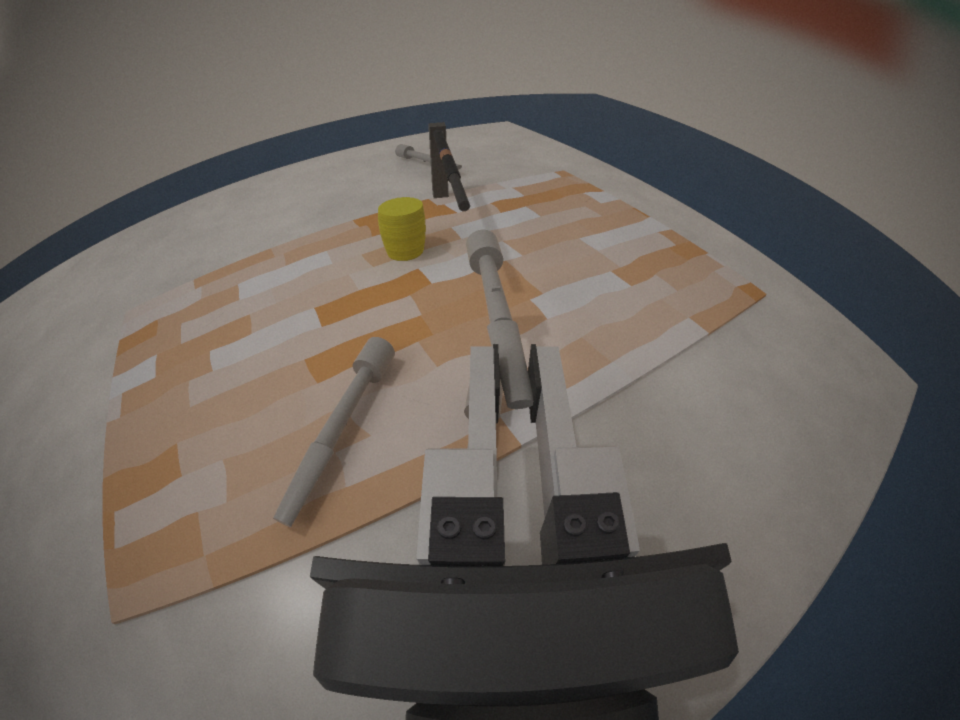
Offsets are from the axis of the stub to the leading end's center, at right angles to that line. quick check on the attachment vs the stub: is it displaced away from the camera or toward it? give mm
away from the camera, 12 mm
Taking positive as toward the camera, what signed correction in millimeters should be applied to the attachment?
+12 mm
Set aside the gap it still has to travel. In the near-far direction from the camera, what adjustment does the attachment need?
Move it nearer the camera.
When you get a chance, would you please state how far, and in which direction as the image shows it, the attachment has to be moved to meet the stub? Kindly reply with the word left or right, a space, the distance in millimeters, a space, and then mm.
left 2 mm
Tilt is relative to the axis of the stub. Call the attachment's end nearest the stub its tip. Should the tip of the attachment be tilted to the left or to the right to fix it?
The tip should be tilted to the left.
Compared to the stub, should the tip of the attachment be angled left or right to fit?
Left.
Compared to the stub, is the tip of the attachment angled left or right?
Right.
